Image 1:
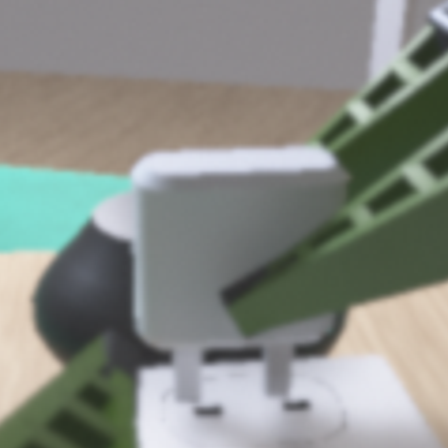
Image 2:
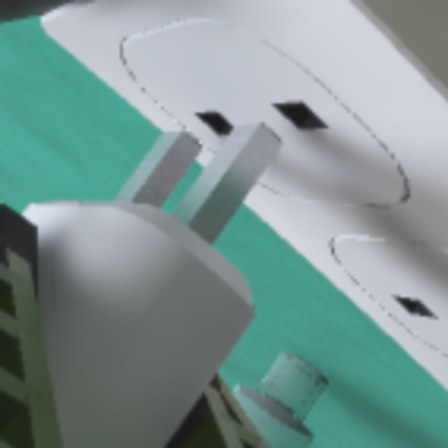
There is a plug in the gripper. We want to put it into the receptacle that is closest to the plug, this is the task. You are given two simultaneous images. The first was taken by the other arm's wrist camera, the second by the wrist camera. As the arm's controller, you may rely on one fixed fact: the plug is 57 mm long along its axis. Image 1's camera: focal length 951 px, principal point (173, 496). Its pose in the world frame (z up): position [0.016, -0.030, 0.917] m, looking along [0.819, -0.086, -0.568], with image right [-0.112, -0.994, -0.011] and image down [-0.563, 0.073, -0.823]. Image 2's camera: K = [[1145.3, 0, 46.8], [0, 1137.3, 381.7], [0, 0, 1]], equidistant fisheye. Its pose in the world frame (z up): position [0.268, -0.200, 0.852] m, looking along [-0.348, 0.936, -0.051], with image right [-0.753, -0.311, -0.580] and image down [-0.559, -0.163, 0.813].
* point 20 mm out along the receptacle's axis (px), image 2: (168, 243)
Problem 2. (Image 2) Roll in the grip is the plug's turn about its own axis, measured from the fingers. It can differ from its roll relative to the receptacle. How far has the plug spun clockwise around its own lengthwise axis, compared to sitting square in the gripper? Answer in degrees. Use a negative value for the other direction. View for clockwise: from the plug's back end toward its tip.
0
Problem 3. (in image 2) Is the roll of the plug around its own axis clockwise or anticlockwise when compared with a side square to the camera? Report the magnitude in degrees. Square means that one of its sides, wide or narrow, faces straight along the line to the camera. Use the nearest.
clockwise, 20 deg
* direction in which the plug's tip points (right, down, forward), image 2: [0.58, -0.81, 0.06]
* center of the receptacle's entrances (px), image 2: (256, 119)
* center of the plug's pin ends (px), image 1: (231, 397)
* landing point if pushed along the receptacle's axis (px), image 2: (232, 117)
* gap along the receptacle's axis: 3 mm
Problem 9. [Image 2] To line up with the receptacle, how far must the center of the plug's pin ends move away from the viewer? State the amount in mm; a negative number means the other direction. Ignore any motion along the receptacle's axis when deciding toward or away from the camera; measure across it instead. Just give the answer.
-5
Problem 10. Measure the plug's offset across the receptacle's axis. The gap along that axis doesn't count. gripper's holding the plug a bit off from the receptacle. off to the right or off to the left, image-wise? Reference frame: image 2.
to the left
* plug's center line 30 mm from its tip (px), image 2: (88, 318)
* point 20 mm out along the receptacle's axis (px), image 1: (256, 334)
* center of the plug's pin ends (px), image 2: (220, 134)
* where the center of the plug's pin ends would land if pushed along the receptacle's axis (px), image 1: (231, 408)
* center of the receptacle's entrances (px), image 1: (252, 408)
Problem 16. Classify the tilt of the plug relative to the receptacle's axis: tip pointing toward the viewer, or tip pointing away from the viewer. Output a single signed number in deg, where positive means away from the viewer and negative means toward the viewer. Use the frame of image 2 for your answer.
0
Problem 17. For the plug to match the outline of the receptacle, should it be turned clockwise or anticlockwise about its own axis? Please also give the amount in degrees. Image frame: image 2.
0 deg
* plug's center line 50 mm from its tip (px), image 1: (238, 193)
